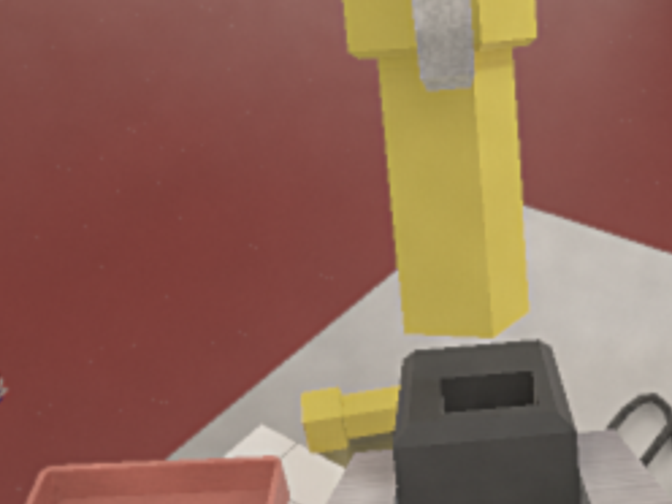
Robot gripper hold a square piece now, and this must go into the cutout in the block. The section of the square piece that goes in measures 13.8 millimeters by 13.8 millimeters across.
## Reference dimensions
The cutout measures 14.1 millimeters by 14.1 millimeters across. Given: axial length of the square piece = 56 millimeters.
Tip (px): (468, 322)
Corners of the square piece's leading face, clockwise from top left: (403, 334), (445, 308), (529, 312), (493, 338)
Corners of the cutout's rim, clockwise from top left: (440, 378), (531, 370), (539, 404), (440, 413)
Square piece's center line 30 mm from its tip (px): (451, 114)
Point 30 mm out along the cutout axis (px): (470, 191)
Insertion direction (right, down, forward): [0.08, 0.96, 0.26]
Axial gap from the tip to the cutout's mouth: 10.8 mm
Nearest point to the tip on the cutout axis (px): (482, 321)

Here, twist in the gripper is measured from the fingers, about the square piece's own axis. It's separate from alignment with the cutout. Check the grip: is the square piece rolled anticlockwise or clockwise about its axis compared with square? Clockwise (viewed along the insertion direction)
Clockwise

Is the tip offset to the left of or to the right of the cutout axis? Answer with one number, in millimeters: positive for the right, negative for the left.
-2.0

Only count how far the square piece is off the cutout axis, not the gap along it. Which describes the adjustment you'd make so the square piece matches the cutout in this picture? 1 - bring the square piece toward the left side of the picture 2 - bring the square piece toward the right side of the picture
2

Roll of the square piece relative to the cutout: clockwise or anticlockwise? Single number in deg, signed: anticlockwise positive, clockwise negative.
-25

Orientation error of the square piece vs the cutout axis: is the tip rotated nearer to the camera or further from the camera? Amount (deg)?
Nearer, 2 deg
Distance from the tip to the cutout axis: 2.0 mm
